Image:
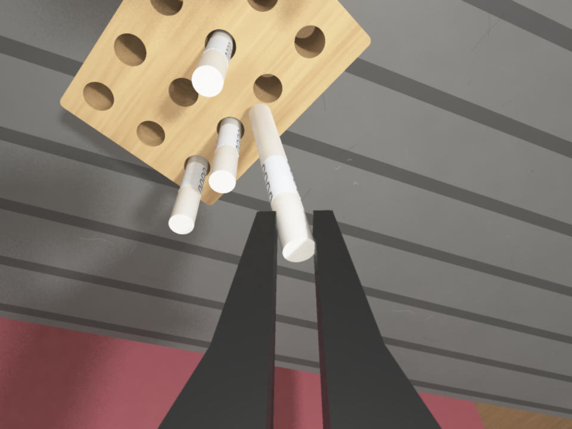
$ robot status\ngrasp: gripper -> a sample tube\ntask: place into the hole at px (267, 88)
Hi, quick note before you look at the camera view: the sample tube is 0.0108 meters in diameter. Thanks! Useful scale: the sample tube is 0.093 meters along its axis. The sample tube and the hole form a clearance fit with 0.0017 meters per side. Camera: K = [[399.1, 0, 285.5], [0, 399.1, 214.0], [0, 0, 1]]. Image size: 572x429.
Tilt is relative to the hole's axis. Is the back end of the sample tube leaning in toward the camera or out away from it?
away

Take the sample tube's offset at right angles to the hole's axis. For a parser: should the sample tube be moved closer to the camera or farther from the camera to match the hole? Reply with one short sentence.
It should be moved closer to the camera.

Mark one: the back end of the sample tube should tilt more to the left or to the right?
left

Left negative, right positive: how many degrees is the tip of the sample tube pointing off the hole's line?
-8°

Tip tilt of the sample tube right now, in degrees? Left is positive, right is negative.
+8°

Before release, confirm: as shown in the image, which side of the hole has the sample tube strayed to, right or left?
Left

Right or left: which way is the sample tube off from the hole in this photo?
It's off to the left.

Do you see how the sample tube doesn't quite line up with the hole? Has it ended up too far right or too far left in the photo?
It's ended up too far left.
